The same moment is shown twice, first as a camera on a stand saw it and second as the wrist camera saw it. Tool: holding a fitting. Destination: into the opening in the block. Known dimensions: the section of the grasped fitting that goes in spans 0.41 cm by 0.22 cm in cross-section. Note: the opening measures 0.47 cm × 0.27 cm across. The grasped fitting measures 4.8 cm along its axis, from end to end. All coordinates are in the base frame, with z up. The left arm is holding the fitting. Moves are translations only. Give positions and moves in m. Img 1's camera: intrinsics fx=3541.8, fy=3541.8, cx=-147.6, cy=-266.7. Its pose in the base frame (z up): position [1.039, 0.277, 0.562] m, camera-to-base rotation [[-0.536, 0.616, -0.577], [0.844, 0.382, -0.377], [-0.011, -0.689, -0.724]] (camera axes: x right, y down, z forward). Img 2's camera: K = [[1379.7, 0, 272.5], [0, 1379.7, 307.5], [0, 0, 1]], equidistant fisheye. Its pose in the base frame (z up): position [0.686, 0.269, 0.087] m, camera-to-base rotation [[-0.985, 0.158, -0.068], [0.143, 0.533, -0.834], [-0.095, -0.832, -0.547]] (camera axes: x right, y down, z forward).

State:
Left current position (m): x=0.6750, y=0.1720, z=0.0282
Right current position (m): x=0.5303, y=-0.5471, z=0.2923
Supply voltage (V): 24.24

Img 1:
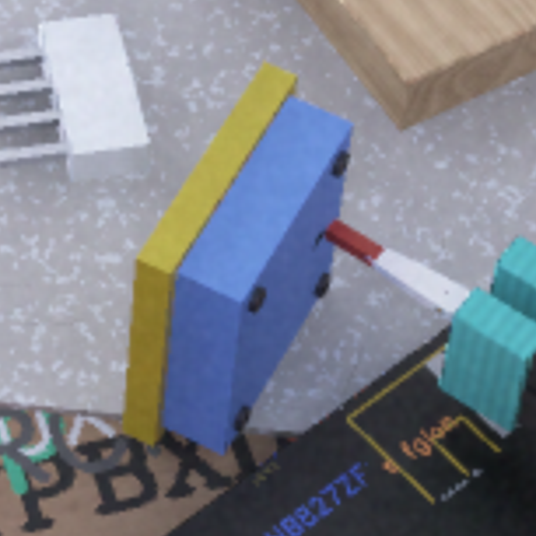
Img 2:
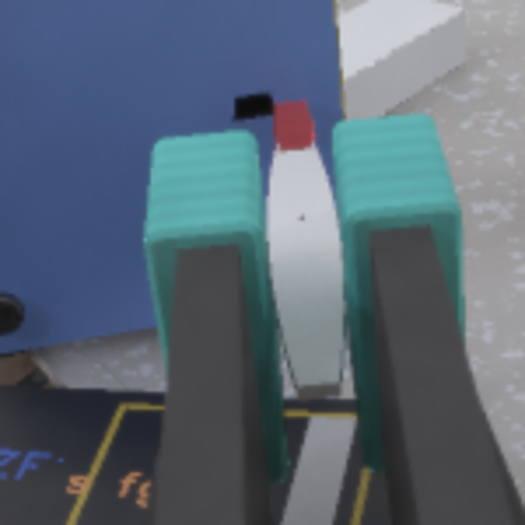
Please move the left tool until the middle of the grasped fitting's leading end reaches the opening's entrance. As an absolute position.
x=0.6788, y=0.1717, z=0.0292
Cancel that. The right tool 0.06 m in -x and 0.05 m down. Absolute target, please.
x=0.4703, y=-0.5471, z=0.2423
